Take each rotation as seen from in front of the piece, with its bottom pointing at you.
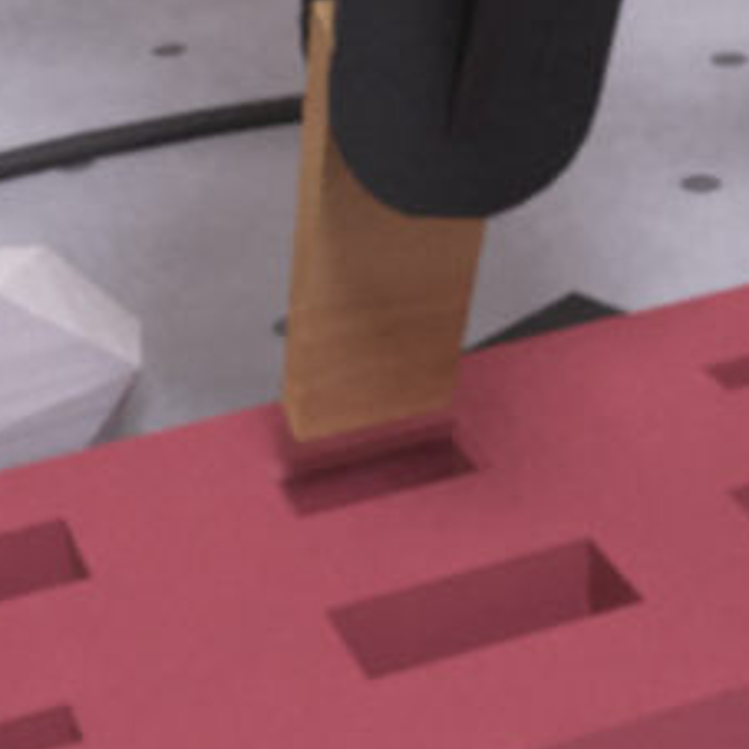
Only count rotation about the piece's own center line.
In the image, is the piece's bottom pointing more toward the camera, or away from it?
Away
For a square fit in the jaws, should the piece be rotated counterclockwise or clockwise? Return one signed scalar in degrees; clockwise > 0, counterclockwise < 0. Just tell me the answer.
-9
